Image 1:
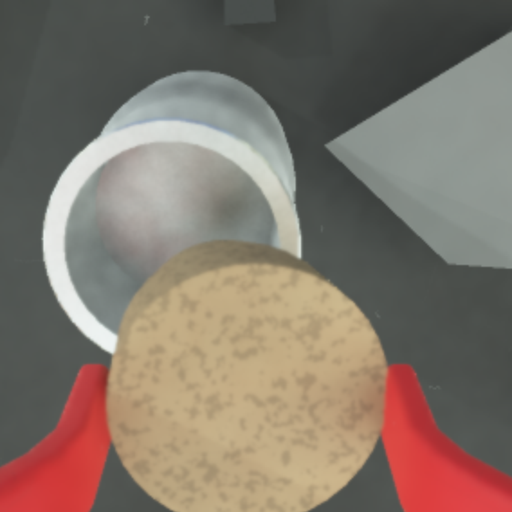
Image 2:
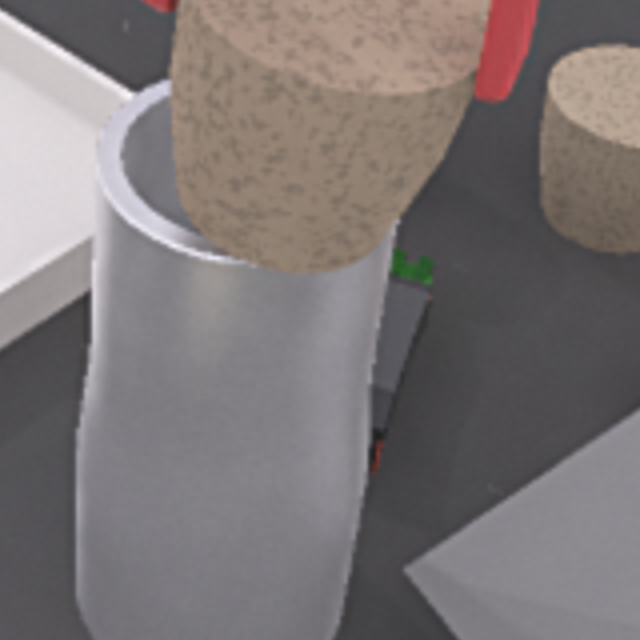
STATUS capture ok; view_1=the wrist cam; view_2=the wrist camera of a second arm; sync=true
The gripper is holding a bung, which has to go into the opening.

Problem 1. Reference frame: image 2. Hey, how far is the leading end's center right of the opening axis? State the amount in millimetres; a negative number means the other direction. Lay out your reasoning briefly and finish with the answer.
Leading end at [282, 194], opening at [249, 157]
Gap along the axis ≈ 4.5 mm
Pushed straight in, it lands at [279, 222]
Its miss has a component of 36.6 px right
Scale that way ≈ 7.96 px/mm
Offset = 36.6 / 7.96 = 4.6 mm
Answer: 4.6

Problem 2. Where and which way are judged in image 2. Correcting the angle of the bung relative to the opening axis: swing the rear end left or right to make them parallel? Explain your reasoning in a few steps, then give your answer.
Leading end at [282, 194]
20 mm back along its center line: [319, 67]
If it were straight, that would be at [298, 59]
The difference has a component of 22.0 px right
At about 8.89 px/mm, that's 22.0 / 8.89 = 2.5 mm
Its rear end leans asin(2.5 / 20) = 7° that way, so its leading end points left
Answer: left

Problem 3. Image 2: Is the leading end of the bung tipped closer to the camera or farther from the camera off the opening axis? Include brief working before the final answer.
Leading end at [282, 194]
20 mm back along its center line: [319, 67]
If it were straight, that would be at [298, 59]
The difference has a component of 4.2 px closer to the camera
At about 5.07 px/mm, that's 4.2 / 5.07 = 0.8 mm
Its rear end leans asin(0.8 / 20) = 2° that way, so its leading end points farther from the camera
Answer: farther

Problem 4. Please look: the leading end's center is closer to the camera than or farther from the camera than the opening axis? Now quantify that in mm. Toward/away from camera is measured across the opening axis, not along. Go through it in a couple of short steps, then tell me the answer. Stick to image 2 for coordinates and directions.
Image 2: leading end at [282, 194], opening at [249, 157]
Image 1: leading end at [223, 322], opening at [172, 251]
Let g be the gap along the axis, d the offset away from image 2's camera, and s the offset to the right in image 2
s ≈ 4.6 mm
In image 2 it looks -4.1 mm out along the axis: 0.78 g + 0.62 d - 0.01 s = -4.1
In image 1 it looks 7.9 mm out along the axis: 0.25 g - 0.78 d - 0.57 s = 7.9
Solving: g = 4.4 mm, d = -12.1 mm
Answer: closer, 12.1 mm
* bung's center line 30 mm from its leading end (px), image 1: [249, 399]
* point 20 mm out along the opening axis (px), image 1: [160, 287]
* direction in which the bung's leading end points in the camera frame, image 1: [-0.13, -0.36, 0.93]
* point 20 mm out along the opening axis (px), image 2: [261, 29]
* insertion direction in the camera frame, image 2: [-0.03, 0.80, 0.61]
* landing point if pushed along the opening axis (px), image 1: [224, 314]
